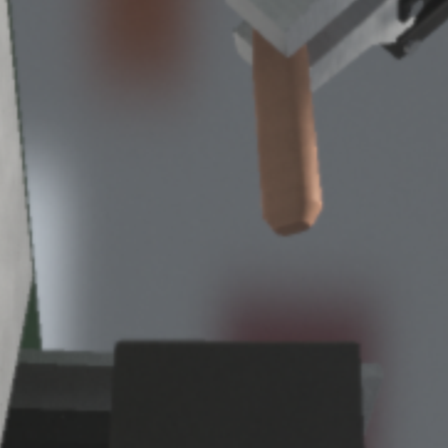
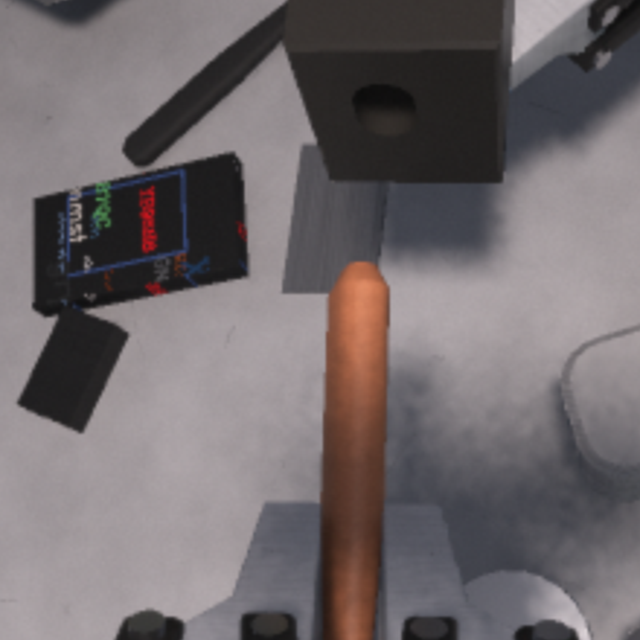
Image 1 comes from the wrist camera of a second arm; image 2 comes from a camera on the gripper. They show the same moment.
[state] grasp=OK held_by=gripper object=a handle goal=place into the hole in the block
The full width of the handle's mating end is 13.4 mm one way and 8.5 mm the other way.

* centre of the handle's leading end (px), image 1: (293, 228)
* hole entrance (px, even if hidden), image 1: (258, 378)
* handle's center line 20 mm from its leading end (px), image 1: (286, 147)
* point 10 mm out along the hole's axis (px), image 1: (257, 332)
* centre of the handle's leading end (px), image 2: (359, 270)
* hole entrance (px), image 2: (385, 110)
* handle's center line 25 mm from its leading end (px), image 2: (354, 419)
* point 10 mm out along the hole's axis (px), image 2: (380, 160)
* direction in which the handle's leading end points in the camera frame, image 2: [0.03, -0.99, 0.17]
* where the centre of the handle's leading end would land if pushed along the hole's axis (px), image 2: (378, 84)
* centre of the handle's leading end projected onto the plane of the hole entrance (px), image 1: (295, 378)

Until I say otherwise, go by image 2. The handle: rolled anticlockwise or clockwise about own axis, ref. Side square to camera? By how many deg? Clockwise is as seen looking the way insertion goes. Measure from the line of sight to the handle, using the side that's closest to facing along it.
clockwise, 19.1°

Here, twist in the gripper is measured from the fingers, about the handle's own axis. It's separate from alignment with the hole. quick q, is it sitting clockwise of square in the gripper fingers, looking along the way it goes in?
yes

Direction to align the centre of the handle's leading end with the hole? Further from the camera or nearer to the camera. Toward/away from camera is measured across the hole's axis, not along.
further

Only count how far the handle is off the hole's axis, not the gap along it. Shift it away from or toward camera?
Away

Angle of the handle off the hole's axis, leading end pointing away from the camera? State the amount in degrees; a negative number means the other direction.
-2.8

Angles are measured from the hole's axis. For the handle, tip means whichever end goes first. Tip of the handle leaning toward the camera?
Yes

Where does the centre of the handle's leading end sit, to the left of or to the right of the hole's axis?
left

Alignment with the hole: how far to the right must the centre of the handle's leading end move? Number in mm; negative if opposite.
1.7

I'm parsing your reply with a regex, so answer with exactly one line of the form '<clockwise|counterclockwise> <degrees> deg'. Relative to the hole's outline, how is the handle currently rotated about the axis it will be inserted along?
clockwise 28.4 deg

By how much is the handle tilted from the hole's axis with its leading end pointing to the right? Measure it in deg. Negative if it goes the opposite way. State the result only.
-3.9

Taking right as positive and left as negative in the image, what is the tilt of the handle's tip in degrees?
-3.9°

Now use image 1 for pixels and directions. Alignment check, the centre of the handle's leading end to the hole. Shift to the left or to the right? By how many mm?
left, 7.6 mm

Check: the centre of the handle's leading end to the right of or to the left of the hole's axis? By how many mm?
right, 7.6 mm

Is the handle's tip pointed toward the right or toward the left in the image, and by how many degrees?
Toward the right, 3.3°
